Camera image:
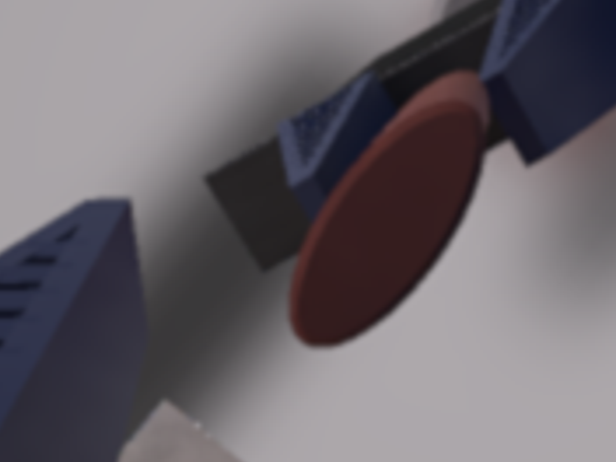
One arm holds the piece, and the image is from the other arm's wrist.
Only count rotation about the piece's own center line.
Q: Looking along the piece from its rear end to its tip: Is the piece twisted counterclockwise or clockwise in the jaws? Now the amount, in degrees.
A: Clockwise, 25 degrees
